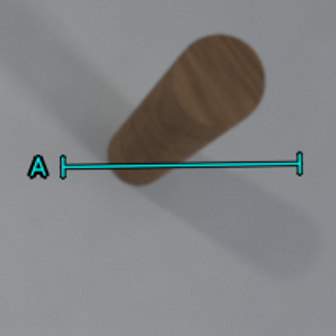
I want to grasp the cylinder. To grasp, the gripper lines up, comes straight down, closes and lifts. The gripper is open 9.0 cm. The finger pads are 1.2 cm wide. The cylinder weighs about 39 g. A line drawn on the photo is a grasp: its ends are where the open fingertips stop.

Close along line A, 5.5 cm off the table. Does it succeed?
No
